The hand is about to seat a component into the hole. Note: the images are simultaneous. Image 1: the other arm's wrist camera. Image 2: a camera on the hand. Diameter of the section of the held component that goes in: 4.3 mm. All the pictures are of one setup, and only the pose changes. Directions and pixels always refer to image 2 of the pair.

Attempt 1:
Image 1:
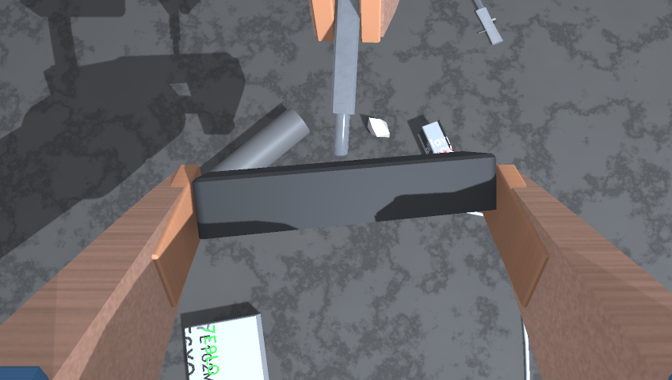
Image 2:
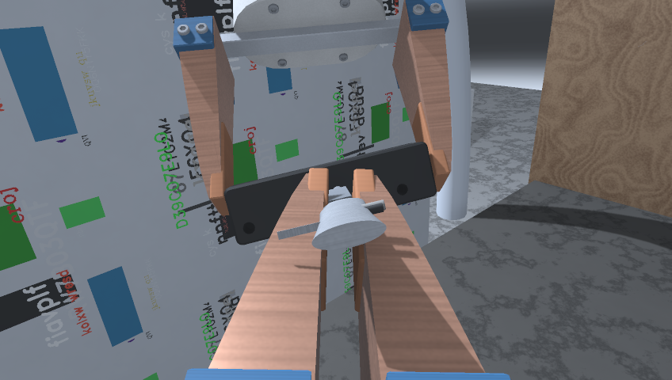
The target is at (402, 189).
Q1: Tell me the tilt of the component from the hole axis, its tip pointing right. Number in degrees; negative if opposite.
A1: 7.1
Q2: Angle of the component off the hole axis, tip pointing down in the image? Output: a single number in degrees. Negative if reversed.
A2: 0.2
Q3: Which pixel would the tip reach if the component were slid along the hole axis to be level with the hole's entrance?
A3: (337, 191)
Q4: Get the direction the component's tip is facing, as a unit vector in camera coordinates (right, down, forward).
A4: [-0.01, -0.07, 1.00]
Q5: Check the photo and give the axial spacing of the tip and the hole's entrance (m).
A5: 0.0016 m

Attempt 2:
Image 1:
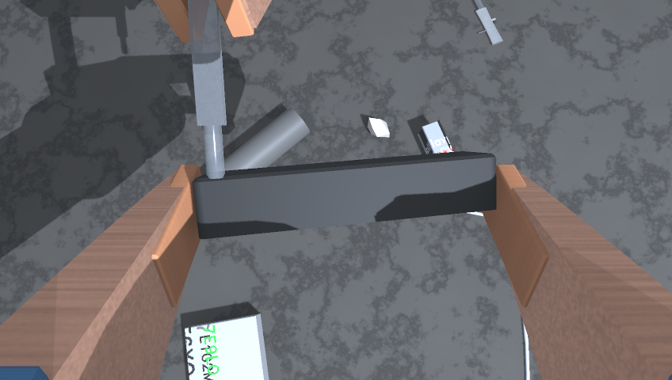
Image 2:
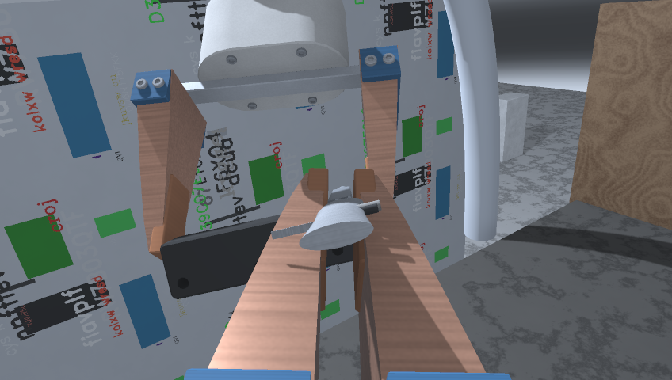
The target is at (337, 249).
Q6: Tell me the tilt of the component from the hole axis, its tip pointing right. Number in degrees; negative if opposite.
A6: 2.4
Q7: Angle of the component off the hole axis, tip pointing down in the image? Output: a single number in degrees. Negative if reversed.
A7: -0.1
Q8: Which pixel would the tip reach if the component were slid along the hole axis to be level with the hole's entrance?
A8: (343, 191)
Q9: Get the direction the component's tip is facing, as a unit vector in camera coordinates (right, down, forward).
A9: [0.03, -0.07, 1.00]
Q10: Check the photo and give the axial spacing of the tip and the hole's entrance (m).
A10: 0.0002 m
